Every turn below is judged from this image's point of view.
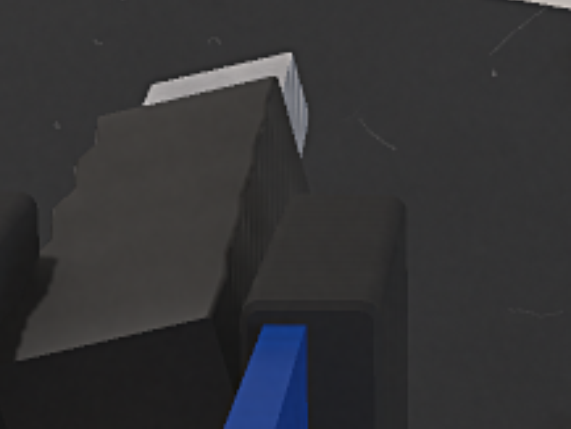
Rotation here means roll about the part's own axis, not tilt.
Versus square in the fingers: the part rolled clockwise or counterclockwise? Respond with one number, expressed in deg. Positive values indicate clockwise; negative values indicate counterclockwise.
-13

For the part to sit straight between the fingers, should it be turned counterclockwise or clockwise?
clockwise
